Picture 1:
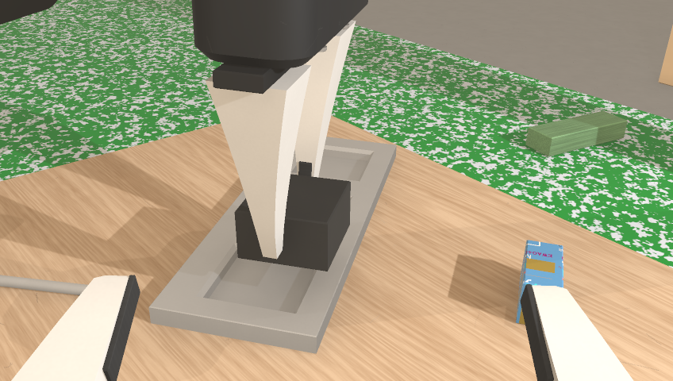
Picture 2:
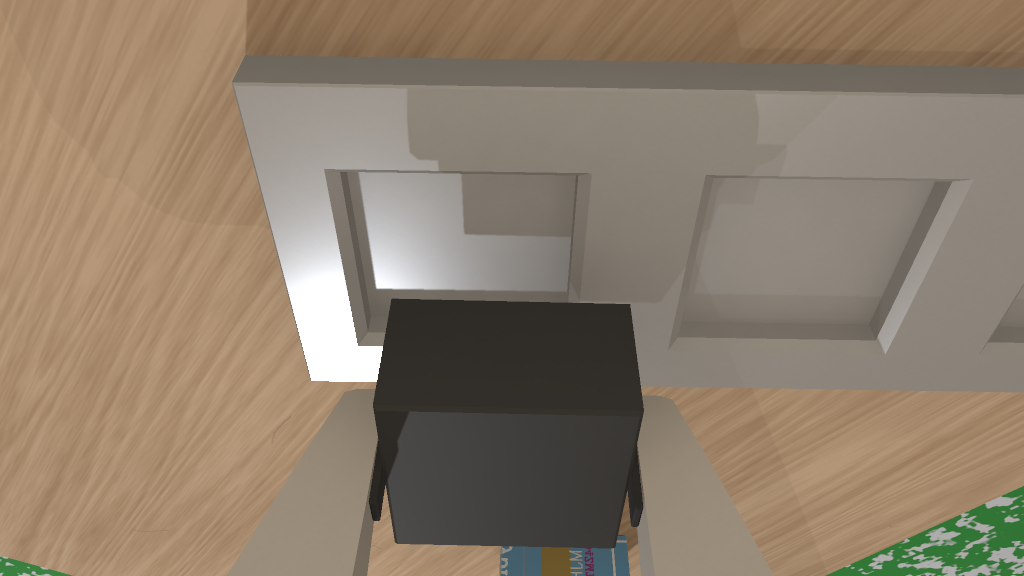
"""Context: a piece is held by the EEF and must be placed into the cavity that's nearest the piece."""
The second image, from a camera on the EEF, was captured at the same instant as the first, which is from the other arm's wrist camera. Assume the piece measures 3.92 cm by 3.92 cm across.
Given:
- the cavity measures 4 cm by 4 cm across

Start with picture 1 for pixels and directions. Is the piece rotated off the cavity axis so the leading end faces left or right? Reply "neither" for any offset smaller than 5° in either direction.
neither
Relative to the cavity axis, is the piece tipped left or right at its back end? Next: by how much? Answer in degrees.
left, 1°
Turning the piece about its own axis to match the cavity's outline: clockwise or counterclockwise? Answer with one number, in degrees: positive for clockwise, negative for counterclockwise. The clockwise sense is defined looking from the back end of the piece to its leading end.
-1
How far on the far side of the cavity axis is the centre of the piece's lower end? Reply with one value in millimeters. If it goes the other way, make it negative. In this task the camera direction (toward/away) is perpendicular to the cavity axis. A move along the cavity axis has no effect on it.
4.3
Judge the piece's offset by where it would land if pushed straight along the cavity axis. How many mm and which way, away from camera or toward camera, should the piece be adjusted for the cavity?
4.3 mm toward the camera.
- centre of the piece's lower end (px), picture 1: [296, 241]
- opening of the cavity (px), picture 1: [262, 275]
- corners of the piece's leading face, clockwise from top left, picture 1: [269, 215], [348, 226], [326, 271], [239, 258]
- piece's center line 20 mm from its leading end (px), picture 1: [295, 201]
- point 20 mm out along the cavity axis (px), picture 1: [261, 236]
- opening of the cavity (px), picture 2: [462, 268]
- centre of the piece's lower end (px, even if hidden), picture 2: [509, 375]
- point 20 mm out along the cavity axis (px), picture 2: [455, 351]
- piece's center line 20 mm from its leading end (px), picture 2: [507, 470]
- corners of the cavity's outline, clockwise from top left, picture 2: [337, 179], [578, 182], [565, 342], [366, 339]
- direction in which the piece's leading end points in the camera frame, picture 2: [0.01, -0.69, 0.73]
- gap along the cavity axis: 14.5 mm
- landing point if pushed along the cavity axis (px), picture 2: [510, 317]
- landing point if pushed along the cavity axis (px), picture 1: [296, 269]
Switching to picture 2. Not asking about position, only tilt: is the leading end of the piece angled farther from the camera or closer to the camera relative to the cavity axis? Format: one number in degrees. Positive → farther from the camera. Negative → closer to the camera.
1
